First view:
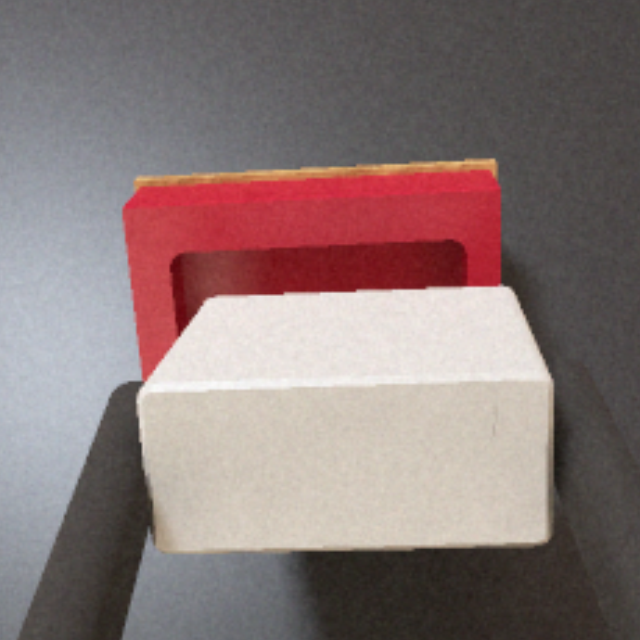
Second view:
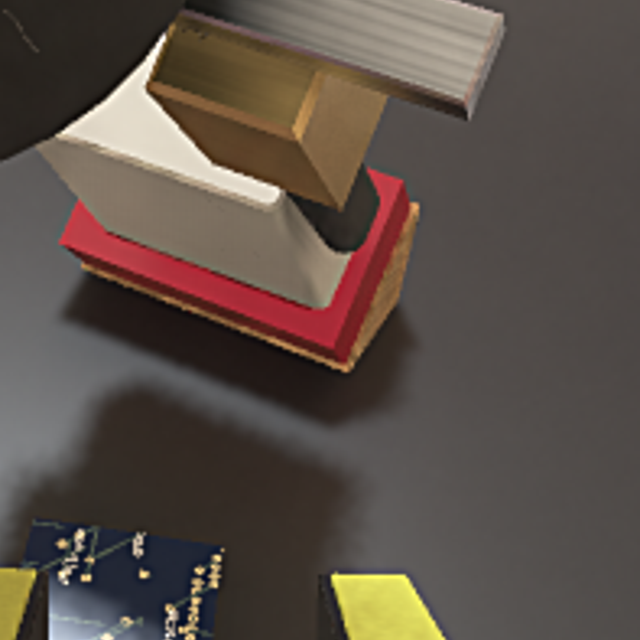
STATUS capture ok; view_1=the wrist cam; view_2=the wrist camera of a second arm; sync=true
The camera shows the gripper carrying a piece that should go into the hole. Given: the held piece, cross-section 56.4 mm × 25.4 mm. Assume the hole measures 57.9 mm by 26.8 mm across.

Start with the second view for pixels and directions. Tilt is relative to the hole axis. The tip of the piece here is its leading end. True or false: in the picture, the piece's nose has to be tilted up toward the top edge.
True

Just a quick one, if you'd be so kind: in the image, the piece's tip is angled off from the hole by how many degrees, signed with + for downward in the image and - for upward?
+5°

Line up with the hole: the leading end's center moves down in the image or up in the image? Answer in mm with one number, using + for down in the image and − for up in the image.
-6

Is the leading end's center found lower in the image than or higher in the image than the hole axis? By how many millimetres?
Lower, 6 mm

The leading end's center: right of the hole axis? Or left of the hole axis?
Right

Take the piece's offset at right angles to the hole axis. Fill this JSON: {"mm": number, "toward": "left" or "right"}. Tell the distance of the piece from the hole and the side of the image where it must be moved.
{"mm": 6, "toward": "left"}

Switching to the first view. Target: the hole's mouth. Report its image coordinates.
x=320, y=312

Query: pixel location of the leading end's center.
x=360, y=358

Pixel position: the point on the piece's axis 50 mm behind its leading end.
x=348, y=447

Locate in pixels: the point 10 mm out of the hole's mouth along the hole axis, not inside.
x=319, y=328

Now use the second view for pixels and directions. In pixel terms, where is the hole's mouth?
x=226, y=219

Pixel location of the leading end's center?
x=232, y=219

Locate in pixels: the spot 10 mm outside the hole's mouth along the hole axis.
x=216, y=206

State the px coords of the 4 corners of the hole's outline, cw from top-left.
x=141, y=130, x=361, y=207, x=316, y=313, x=97, y=230

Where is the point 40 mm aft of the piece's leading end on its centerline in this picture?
x=189, y=144

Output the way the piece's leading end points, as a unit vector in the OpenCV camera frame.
[0.25, 0.28, 0.93]

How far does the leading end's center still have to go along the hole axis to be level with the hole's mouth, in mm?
19 mm

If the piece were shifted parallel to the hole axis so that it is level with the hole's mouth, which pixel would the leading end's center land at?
x=250, y=242

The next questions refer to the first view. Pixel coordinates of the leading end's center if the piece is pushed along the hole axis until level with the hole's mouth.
x=360, y=326

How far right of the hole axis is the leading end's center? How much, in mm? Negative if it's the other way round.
8

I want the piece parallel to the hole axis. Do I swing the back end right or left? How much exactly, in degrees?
Right, 2°
